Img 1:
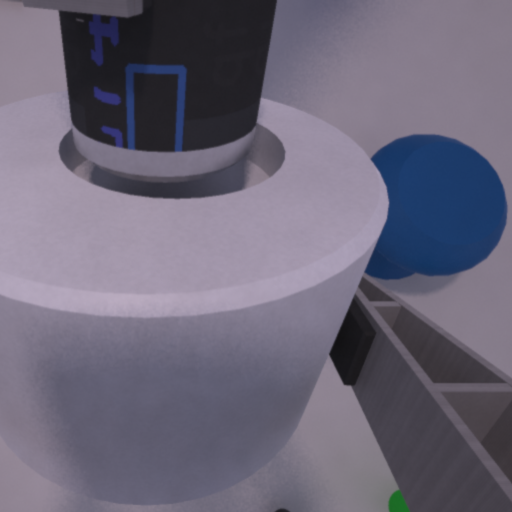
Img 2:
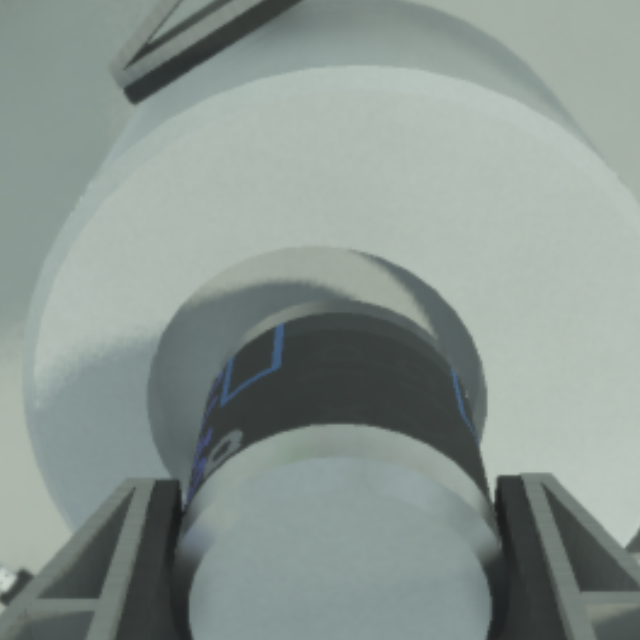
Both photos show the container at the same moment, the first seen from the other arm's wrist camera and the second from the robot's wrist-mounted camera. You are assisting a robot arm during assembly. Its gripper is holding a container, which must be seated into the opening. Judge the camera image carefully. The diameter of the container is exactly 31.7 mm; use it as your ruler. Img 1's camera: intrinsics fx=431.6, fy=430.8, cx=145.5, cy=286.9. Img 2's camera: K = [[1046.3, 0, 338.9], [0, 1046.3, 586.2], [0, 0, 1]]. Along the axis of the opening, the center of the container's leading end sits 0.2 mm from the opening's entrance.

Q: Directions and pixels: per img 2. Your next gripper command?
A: It's lined up and straight, so slide it straight in.
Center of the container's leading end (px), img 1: (162, 146)
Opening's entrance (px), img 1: (171, 143)
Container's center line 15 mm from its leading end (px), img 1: (165, 55)
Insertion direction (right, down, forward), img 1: [0.00, 0.75, 0.66]
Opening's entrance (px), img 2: (317, 414)
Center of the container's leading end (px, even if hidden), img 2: (337, 418)
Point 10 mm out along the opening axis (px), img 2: (316, 455)
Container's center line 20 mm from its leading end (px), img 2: (338, 506)
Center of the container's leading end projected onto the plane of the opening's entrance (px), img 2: (337, 418)
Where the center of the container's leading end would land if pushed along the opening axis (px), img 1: (162, 147)
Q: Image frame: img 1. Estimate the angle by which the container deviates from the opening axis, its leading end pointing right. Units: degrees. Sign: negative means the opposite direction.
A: 0
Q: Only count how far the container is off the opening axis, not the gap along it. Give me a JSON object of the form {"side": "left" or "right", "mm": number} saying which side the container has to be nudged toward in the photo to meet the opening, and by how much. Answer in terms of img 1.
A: {"side": "right", "mm": 2}
